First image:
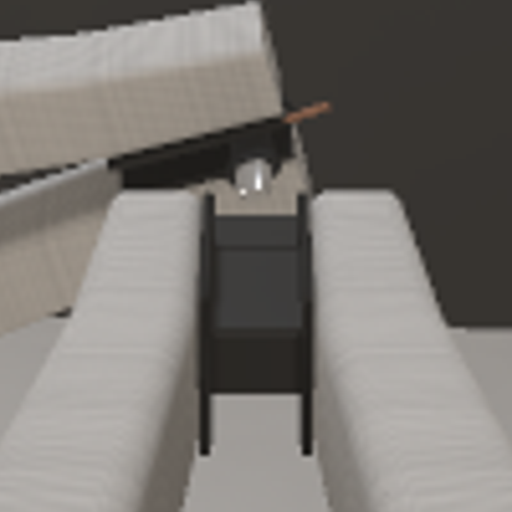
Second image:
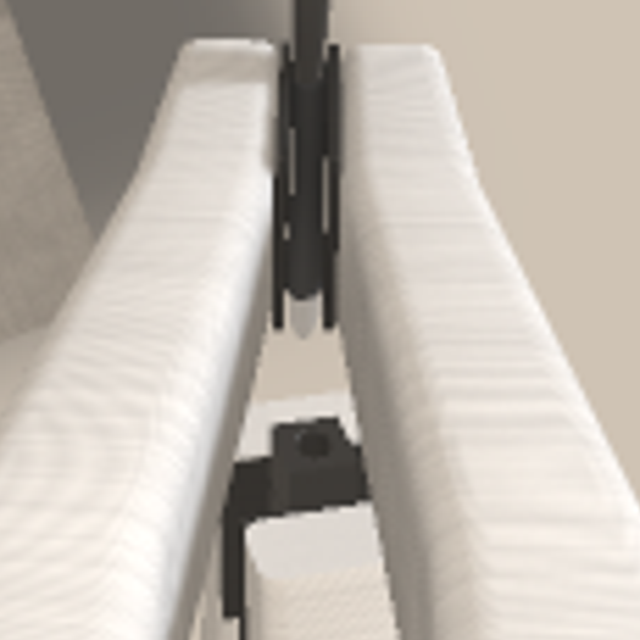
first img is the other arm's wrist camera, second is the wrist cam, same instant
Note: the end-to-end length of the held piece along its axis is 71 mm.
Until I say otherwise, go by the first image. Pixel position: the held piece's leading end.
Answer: (255, 195)
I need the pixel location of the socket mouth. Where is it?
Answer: (255, 245)
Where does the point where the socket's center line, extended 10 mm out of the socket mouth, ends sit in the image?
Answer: (255, 202)
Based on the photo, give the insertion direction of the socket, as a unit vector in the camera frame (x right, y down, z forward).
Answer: [0.00, 0.25, -0.97]
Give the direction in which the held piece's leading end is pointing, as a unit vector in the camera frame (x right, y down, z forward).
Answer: [0.04, 0.27, -0.96]
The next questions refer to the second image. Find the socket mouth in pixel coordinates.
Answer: (313, 443)
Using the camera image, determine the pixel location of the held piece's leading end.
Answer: (303, 331)
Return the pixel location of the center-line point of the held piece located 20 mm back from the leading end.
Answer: (307, 154)
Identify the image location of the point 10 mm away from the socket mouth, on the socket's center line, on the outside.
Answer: (313, 363)
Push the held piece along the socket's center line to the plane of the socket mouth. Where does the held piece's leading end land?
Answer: (303, 445)
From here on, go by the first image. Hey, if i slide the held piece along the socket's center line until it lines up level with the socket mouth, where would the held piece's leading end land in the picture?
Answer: (255, 254)
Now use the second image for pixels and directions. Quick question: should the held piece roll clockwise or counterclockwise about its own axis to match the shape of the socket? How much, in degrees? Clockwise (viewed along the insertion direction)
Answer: Hard to tell from this view: probably between 8° counterclockwise and 41° counterclockwise. A closer look or another angle would help.
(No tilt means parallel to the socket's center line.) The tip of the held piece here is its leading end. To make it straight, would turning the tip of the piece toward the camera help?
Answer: Yes
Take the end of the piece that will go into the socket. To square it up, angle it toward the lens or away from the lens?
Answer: Toward the lens
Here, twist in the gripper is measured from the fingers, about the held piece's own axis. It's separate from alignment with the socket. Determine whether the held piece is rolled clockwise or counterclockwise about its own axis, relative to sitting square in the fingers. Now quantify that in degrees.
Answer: Unclear from this view: probably between 14° clockwise and 18° counterclockwise. I'd look again from closer, or from another side.
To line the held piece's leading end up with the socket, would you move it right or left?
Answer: Right
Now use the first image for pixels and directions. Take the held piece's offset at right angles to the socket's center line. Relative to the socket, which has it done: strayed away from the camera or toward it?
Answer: away
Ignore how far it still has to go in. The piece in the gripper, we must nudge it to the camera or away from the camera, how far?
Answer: To the camera, 1.1 mm.
